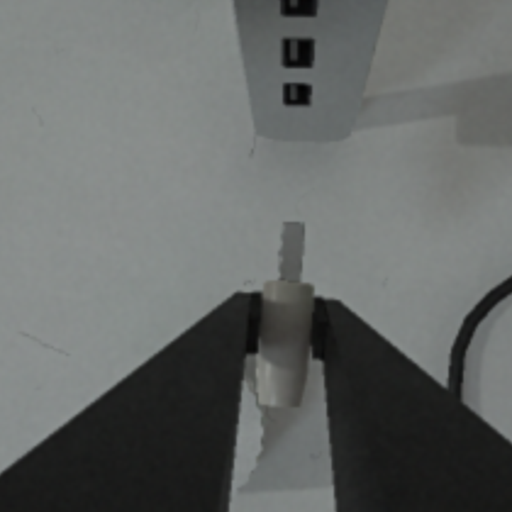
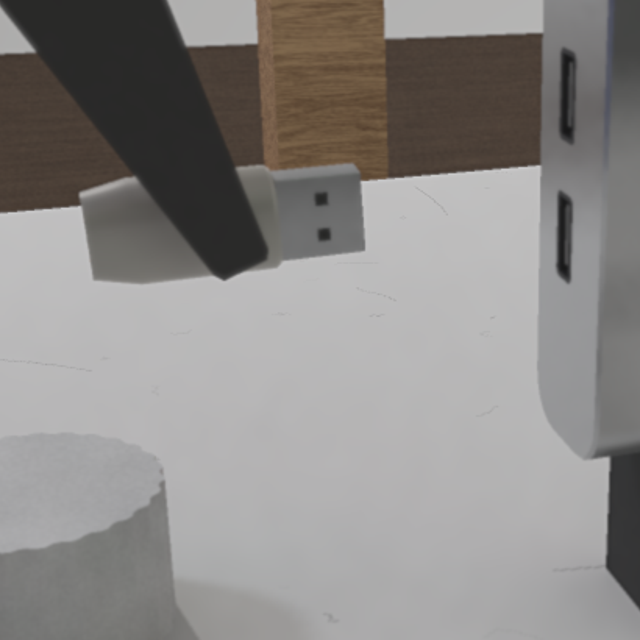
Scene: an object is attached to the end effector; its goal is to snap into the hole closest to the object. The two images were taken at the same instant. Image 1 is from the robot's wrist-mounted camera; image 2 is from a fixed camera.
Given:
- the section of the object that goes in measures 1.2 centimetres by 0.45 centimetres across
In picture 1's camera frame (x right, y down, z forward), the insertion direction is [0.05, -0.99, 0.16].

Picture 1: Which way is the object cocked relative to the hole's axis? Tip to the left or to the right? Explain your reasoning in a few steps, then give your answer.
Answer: Tip at [292, 226]
30 mm back along its center line: [282, 370]
If it were straight, that would be at [286, 371]
The difference has a component of 4.8 px to the left
At about 4.92 px/mm, that's 4.8 / 4.92 = 1.0 mm
Its tail end leans asin(1.0 / 30) = 2° that way, so its tip points to the right
=> right
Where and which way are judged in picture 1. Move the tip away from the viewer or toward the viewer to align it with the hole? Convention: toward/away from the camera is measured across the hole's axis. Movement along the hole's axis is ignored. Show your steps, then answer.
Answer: Picture 1: tip at [292, 226], hole at [297, 95]
Picture 2: tip at [359, 207], hole at [564, 237]
Let g be the gap along the axis, d the offset away from picture 1's camera, and s the offset to the right in picture 1
s ≈ 0.3 mm
In picture 1 it looks 26.8 mm out along the axis: 0.93 g + 0.36 d = 26.8
In picture 2 it looks -6.7 mm across the axis (down is positive): 0.95 d + 0.32 s = -6.7
Solving: g = 31.6 mm, d = -7.2 mm
=> away
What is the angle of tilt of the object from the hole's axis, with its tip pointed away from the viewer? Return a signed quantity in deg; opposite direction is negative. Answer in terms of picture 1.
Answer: -3
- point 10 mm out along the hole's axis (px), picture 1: [295, 137]
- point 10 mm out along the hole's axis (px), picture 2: [502, 242]
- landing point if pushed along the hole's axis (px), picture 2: [566, 192]
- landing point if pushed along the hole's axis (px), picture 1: [299, 82]
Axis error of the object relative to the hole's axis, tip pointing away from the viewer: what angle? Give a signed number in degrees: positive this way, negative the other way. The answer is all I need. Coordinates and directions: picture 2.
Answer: -3
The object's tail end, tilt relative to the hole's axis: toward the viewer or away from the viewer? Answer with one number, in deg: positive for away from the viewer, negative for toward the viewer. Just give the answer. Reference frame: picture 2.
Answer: 3
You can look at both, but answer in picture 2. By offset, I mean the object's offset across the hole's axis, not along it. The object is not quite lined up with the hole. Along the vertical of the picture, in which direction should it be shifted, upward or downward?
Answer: Downward
